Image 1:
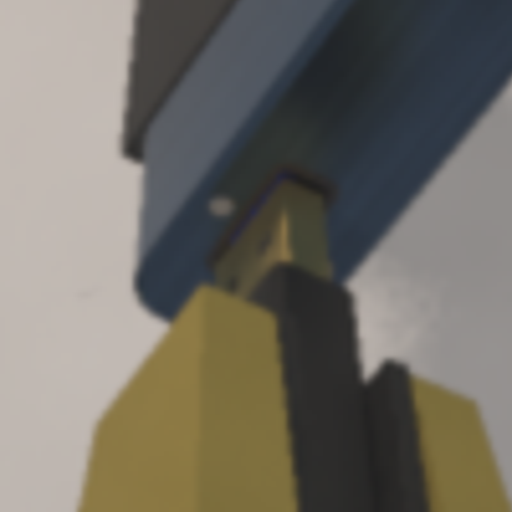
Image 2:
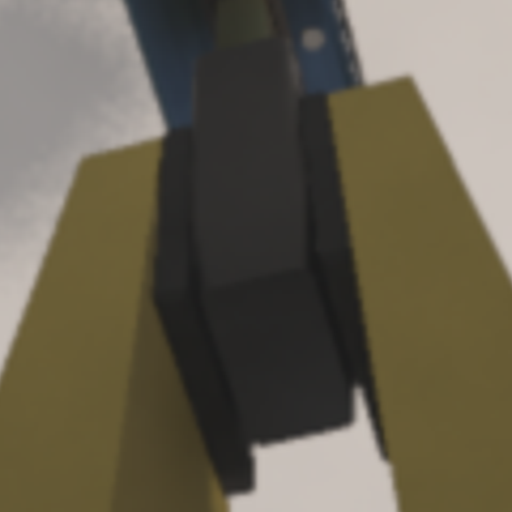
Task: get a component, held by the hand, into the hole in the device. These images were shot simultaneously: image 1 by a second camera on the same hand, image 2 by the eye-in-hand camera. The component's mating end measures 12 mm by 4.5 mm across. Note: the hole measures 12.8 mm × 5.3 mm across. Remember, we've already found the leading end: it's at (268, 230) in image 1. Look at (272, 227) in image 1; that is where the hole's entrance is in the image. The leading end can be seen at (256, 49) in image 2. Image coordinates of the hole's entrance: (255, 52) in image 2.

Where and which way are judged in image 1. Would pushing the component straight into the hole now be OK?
Yes. It's lined up and straight, so slide it straight in.
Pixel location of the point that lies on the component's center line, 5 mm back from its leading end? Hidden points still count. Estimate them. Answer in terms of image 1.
(270, 269)
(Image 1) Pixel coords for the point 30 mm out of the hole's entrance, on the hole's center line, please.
(284, 505)
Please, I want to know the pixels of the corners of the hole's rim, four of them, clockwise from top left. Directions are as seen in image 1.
(284, 167), (333, 190), (259, 284), (211, 263)
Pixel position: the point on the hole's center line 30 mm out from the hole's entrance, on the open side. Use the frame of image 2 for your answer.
(273, 259)
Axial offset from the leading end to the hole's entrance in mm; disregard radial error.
0.2 mm
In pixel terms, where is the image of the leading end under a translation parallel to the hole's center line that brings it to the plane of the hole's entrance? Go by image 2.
(256, 48)
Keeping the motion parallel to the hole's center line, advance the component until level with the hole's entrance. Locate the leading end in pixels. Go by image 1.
(268, 229)
